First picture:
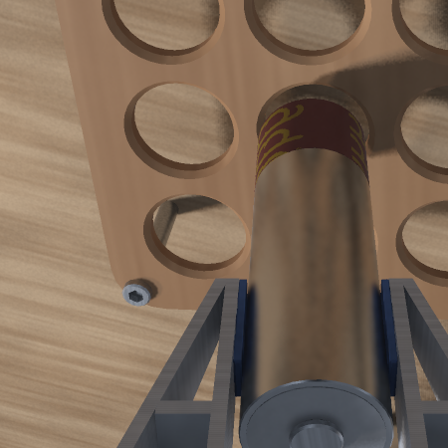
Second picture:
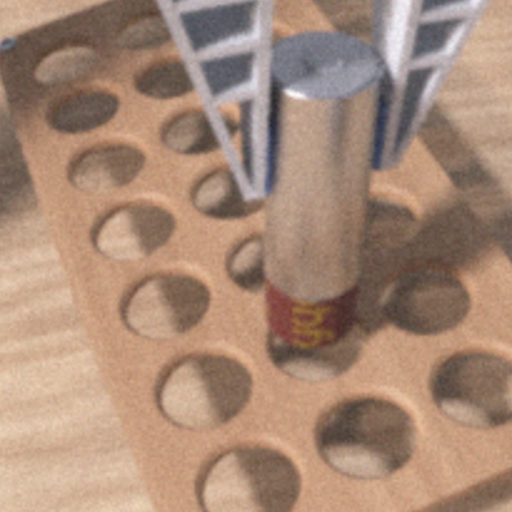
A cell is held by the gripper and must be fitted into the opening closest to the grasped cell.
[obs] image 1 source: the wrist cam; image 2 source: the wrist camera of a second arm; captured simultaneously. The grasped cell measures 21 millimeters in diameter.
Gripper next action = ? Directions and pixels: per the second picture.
Swing the cell's back end 7 degrees to the left, pivoting on its tip. Shift the cell 1 mm to the right and 2 mm toward the viewer. Then slide it straight in.
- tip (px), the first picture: (311, 142)
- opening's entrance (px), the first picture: (315, 133)
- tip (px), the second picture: (311, 312)
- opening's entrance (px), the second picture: (317, 337)
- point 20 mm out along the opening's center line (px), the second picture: (309, 283)
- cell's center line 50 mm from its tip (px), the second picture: (318, 146)
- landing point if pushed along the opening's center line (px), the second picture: (314, 330)
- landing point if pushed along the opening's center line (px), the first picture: (315, 123)
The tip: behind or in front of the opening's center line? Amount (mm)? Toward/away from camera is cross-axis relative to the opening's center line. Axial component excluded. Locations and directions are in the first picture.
in front, 2 mm
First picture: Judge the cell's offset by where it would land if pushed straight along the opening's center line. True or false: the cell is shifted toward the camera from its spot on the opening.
True
